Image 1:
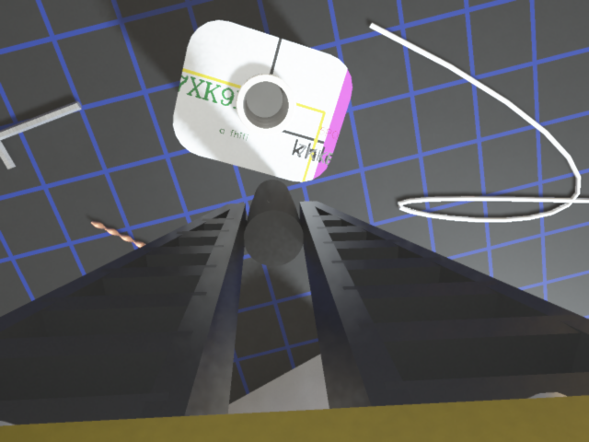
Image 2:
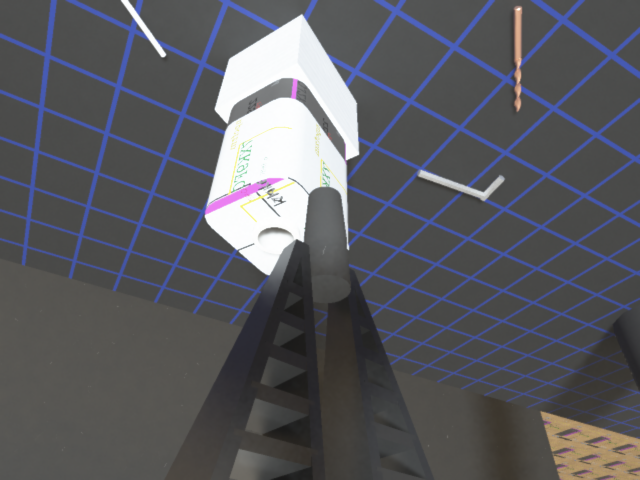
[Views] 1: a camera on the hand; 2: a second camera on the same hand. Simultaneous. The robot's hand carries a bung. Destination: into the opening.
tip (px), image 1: x=272, y=196
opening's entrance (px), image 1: x=265, y=105
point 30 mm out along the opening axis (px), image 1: x=267, y=113
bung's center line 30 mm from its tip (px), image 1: x=273, y=228
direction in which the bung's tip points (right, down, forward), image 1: [-0.06, -0.33, 0.94]
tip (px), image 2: x=324, y=198
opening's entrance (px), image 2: x=276, y=239
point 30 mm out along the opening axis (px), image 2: x=268, y=307
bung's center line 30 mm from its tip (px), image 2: x=325, y=269
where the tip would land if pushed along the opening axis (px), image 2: x=324, y=197
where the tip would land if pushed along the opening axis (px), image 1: x=272, y=196
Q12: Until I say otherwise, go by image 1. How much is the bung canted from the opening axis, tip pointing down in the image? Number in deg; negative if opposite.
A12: 0
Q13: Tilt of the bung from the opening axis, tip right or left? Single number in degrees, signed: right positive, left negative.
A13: 1
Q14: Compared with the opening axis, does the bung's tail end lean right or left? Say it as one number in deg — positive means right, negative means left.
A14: -1
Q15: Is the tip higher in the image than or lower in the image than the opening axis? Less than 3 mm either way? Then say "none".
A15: lower
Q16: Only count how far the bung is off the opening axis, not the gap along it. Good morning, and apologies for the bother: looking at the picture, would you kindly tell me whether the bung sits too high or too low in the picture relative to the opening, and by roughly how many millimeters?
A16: Too low, by 29 mm
